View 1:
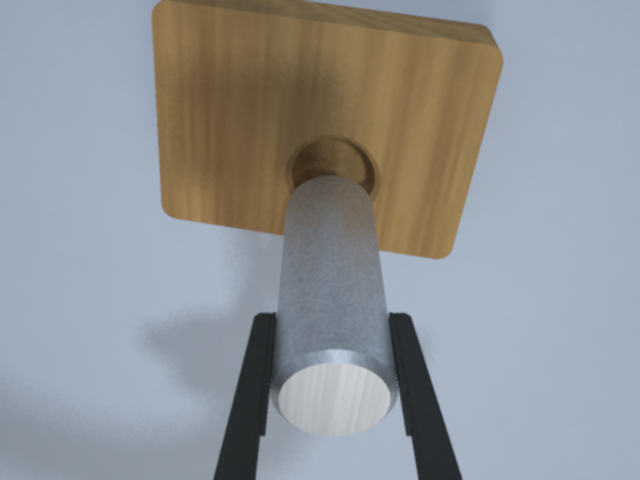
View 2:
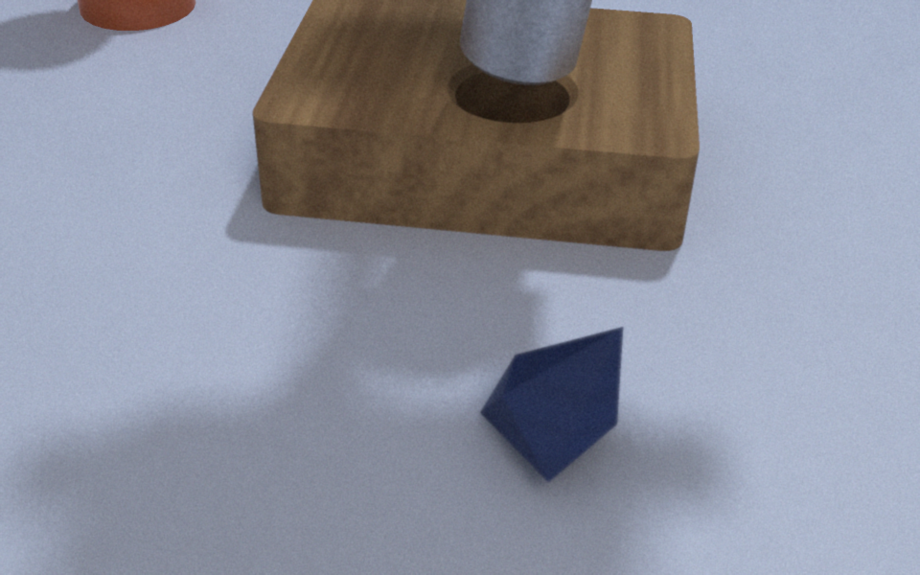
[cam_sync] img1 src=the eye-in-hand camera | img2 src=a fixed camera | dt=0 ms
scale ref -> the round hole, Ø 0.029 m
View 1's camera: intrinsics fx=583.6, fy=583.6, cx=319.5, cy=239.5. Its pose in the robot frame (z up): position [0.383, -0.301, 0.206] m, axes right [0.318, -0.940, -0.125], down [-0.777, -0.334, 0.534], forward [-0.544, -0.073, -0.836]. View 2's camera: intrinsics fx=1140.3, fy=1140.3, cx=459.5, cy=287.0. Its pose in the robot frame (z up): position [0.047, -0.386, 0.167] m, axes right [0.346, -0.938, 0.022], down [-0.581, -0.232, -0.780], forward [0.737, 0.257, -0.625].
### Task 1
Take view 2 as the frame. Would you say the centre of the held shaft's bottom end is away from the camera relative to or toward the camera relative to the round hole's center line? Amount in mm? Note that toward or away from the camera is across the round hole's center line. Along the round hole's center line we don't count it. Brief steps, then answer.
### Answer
View 2: tip at [517, 56], round hole at [512, 89]
View 1: tip at [329, 210], round hole at [332, 179]
Let g be the gap along the axis, d the offset away from view 2's camera, and s the offset to the right in view 2
s ≈ 0.6 mm
In view 2 it looks 7.8 mm out along the axis: 0.88 g + 0.48 d = 7.8
In view 1 it looks 10.2 mm out along the axis: 0.46 g - 0.88 d - 0.14 s = 10.2
Solving: g = 11.9 mm, d = -5.5 mm
=> toward, 5.5 mm
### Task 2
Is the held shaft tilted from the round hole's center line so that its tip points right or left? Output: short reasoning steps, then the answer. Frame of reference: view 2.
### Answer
Tip at [517, 56]
10 mm back along its center line: [524, 19]
If it were straight, that would be at [519, 18]
The difference has a component of 5.4 px right
At about 4.24 px/mm, that's 5.4 / 4.24 = 1.3 mm
Its back end leans asin(1.3 / 10) = 7° that way, so its tip points left
=> left
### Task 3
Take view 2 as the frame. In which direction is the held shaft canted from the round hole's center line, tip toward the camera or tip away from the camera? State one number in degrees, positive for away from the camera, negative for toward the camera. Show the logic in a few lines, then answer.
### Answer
If it were straight, the held shaft would be seen about 63° from end-on
It's seen about 61° from end-on
Its back end leans 63 - 61 = 2° toward the camera, so its tip points away from the camera
=> 2
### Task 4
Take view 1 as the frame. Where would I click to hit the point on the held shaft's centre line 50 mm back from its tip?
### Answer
[332, 313]
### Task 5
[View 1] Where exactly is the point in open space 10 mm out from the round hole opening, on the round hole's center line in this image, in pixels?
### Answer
[329, 193]
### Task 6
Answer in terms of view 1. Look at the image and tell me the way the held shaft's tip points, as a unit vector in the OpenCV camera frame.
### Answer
[0.00, -0.58, 0.81]
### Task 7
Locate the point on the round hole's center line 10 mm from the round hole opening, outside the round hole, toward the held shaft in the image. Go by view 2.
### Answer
[515, 53]
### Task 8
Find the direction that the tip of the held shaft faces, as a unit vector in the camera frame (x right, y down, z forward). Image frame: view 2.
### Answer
[-0.15, 0.74, 0.66]
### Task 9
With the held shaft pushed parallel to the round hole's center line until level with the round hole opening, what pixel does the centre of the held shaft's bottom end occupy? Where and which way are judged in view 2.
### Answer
[514, 100]
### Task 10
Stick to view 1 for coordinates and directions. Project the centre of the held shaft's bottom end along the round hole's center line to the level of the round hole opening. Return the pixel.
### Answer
[333, 193]
